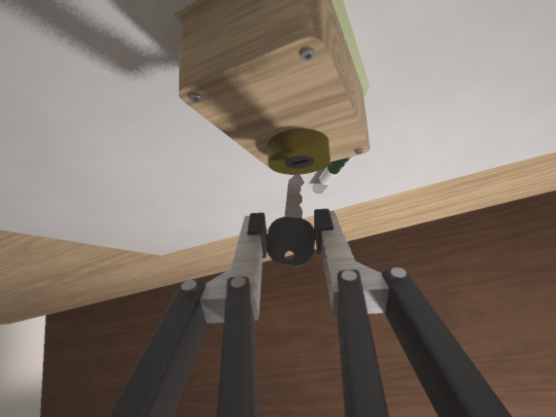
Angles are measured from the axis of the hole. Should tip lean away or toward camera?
away

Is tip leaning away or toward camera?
toward

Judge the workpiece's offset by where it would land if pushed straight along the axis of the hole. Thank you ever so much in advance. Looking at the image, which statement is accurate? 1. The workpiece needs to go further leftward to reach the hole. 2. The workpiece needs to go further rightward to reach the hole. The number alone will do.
2

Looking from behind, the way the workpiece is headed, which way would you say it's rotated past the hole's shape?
Clockwise.

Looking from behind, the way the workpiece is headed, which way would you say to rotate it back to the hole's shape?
Counterclockwise.

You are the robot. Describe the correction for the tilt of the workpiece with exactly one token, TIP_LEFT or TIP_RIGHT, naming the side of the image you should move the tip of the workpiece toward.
TIP_LEFT

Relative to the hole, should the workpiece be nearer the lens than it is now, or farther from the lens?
Farther
